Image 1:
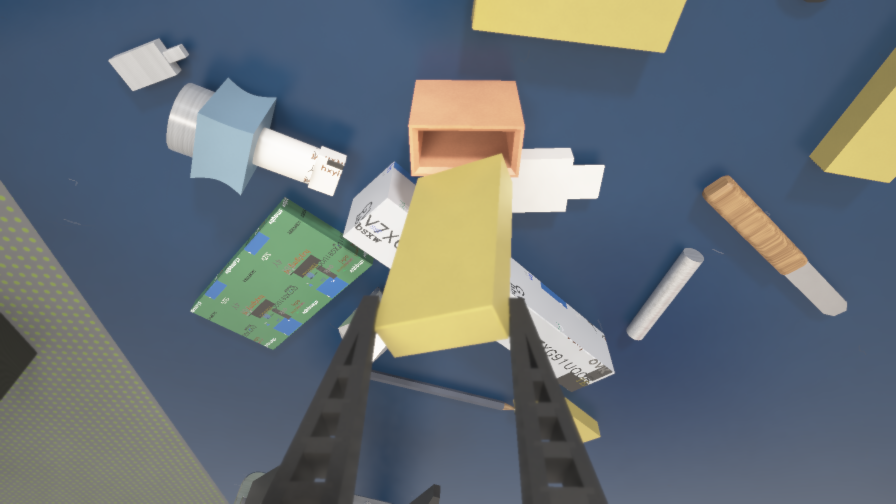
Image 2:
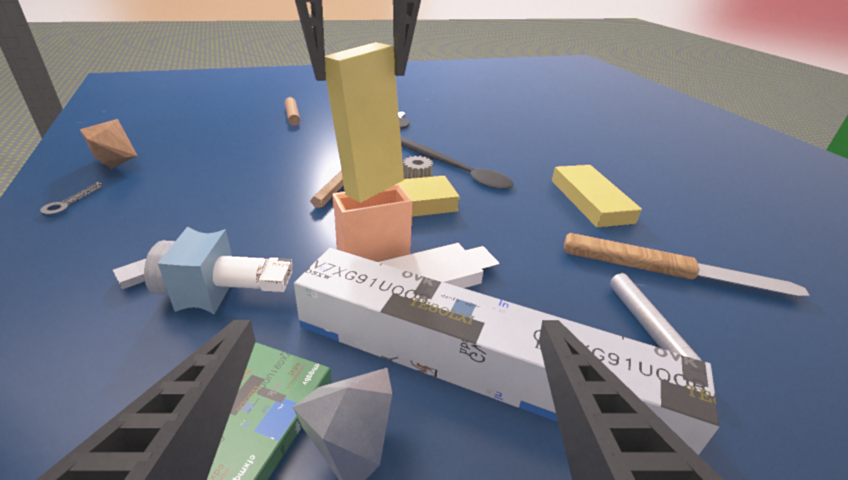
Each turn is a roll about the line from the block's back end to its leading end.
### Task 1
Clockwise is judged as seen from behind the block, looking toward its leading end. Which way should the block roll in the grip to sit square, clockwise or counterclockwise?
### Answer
clockwise

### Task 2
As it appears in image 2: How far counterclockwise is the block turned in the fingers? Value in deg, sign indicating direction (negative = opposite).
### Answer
23

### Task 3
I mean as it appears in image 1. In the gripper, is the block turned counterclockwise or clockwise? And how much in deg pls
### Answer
counterclockwise, 23 degrees

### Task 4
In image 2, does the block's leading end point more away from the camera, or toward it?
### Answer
away
